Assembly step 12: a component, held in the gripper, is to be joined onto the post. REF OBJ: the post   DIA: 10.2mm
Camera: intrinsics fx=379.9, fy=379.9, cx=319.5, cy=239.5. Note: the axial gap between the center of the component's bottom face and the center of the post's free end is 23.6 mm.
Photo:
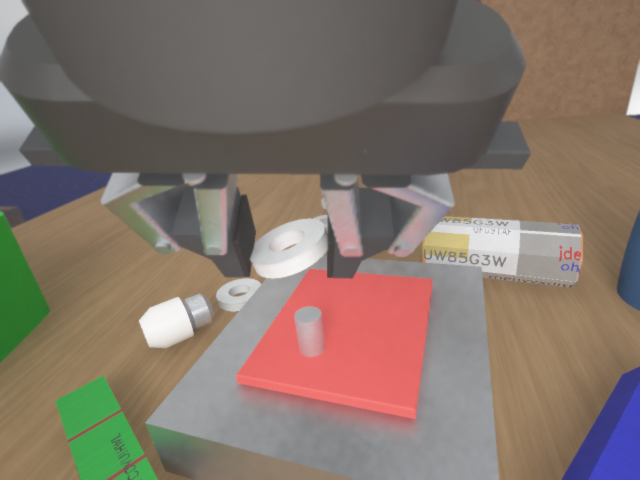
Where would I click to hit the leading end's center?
x=292, y=253

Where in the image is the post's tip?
x=307, y=314

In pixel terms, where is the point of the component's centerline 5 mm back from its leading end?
x=287, y=242

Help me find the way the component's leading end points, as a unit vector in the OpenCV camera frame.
[0.34, 0.82, 0.45]

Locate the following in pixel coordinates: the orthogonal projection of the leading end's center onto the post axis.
x=300, y=259

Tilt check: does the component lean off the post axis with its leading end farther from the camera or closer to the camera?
farther

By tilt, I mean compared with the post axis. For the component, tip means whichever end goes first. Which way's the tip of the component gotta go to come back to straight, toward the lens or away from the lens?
Toward

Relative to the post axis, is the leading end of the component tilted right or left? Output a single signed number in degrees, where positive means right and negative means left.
14.6

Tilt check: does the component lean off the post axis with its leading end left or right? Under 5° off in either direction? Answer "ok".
right

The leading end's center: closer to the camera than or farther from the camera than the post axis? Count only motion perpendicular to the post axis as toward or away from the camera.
farther
